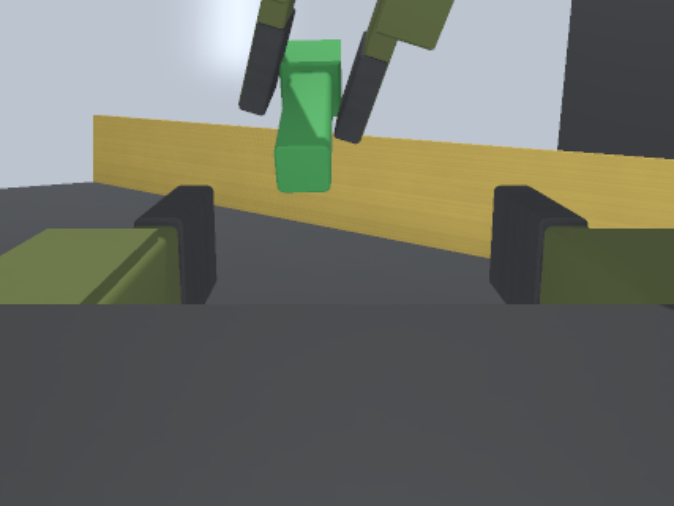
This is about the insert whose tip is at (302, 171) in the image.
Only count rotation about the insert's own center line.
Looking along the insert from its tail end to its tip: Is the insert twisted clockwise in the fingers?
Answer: Yes

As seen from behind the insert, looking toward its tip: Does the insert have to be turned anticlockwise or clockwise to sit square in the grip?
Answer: Anticlockwise

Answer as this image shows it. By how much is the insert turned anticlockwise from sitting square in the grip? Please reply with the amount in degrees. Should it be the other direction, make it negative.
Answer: +18
